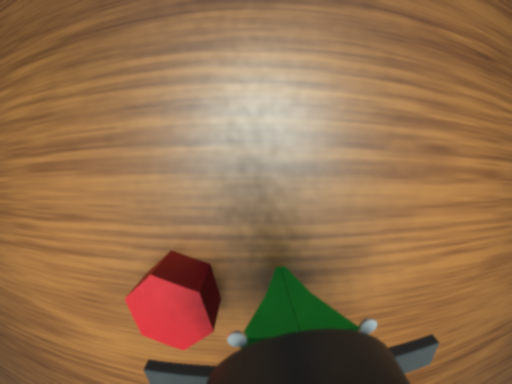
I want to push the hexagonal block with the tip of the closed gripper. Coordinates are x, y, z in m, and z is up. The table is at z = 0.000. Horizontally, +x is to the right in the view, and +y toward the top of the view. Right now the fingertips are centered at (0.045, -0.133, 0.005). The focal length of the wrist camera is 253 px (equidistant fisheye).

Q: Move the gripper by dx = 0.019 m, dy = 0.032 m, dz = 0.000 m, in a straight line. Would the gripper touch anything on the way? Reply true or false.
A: false

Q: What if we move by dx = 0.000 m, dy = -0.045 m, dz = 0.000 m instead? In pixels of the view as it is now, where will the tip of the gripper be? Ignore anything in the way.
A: (277, 336)

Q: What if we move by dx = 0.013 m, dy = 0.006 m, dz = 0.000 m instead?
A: (305, 265)

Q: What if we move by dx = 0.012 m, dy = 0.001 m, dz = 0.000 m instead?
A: (302, 273)

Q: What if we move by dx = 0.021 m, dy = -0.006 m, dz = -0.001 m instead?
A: (316, 282)

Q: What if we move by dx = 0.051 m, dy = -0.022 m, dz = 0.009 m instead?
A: (366, 309)
